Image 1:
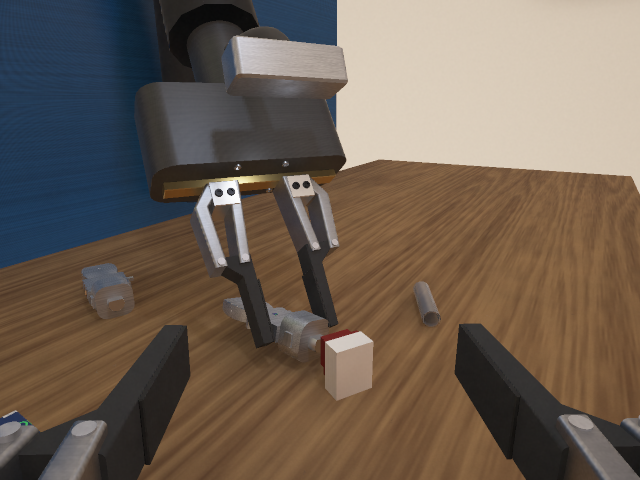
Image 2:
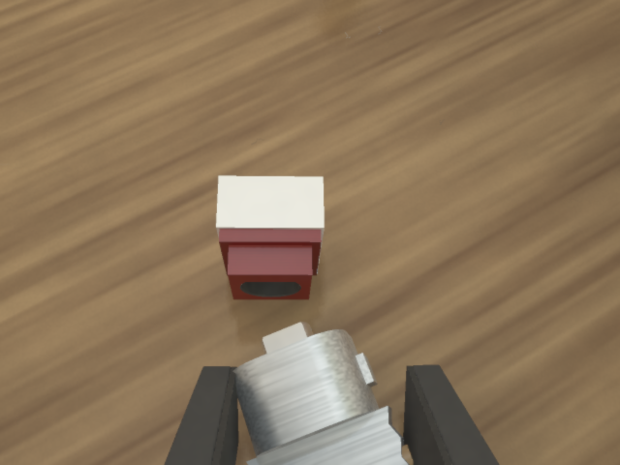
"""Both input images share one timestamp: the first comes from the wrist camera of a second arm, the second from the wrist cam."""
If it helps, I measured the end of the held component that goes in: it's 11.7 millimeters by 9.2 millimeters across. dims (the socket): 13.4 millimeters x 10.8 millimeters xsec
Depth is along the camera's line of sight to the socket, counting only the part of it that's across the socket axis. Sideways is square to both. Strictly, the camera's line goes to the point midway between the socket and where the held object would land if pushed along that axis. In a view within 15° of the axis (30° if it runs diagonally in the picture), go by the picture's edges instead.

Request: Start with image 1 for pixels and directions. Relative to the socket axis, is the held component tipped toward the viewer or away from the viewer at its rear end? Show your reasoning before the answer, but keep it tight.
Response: Tip at (321, 343)
50 mm back along its center line: (266, 318)
If it were straight, that would be at (286, 310)
The difference has a component of 12.0 px toward the viewer
At about 1.18 px/mm, that's 12.0 / 1.18 = 10.2 mm
Its rear end leans asin(10.2 / 50) = 12° that way, so its tip points away from the viewer
Answer: Toward
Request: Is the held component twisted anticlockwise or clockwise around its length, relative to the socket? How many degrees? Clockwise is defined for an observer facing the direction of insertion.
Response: Anticlockwise, 14°
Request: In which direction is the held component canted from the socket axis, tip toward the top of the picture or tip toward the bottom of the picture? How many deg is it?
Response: Up, 15°
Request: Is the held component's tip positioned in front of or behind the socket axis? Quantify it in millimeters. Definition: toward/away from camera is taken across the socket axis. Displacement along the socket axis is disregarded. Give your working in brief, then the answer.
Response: Image 1: tip at (321, 343), socket at (334, 346)
Image 2: tip at (284, 331), socket at (270, 288)
Let g be the gap along the axis, d the offset away from image 1's camera, and s the offset downward in image 1
s ≈ 4.1 mm
In image 1 it looks 6.7 mm out along the axis: 0.68 g - 0.73 d + 0.01 s = 6.7
In image 2 it looks 9.9 mm out along the axis: 0.95 g + 0.25 d + 0.19 s = 9.9
Solving: g = 9.6 mm, d = -0.1 mm
Answer: In front, 0.1 mm
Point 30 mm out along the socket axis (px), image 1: (310, 324)
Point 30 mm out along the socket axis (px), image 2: (268, 423)
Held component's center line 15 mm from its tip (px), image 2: (307, 395)
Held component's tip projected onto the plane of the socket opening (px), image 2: (285, 291)
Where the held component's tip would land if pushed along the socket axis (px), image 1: (329, 351)
